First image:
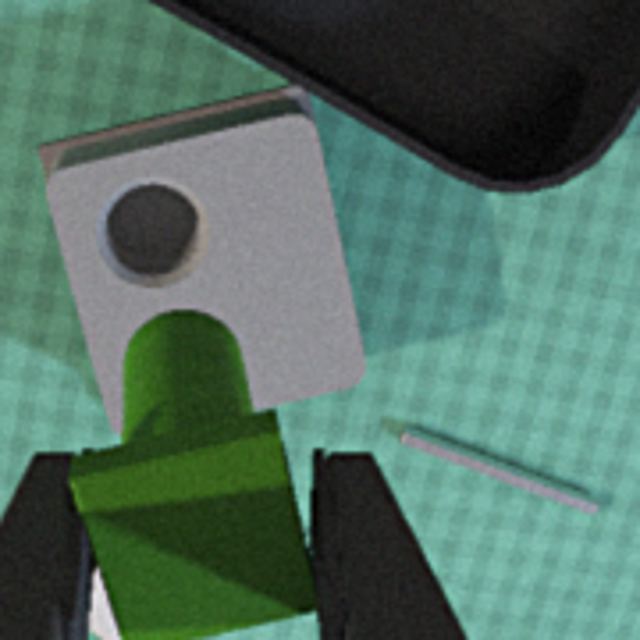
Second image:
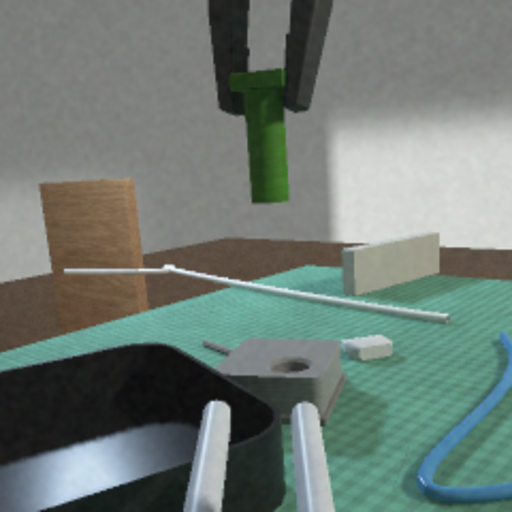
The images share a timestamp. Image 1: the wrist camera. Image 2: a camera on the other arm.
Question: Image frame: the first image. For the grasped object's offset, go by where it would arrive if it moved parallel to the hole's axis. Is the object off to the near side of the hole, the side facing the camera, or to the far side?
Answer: near
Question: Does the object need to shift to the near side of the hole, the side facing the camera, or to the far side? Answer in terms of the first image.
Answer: far
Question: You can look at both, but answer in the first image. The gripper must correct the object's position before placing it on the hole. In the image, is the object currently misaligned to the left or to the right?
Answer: To the right
